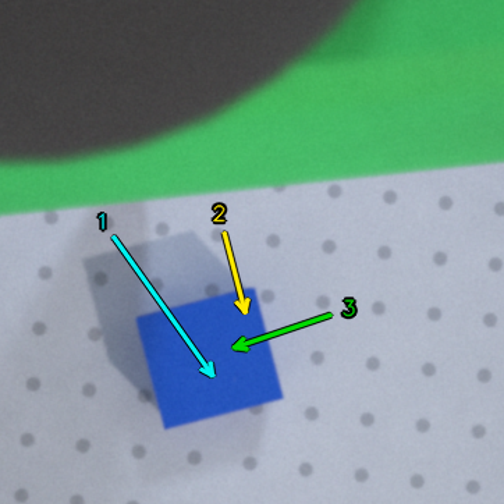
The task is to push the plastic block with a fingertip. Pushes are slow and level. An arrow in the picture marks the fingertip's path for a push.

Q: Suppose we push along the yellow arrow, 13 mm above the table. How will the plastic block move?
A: It slides, and turns clockwise by about 20° (seen from above).
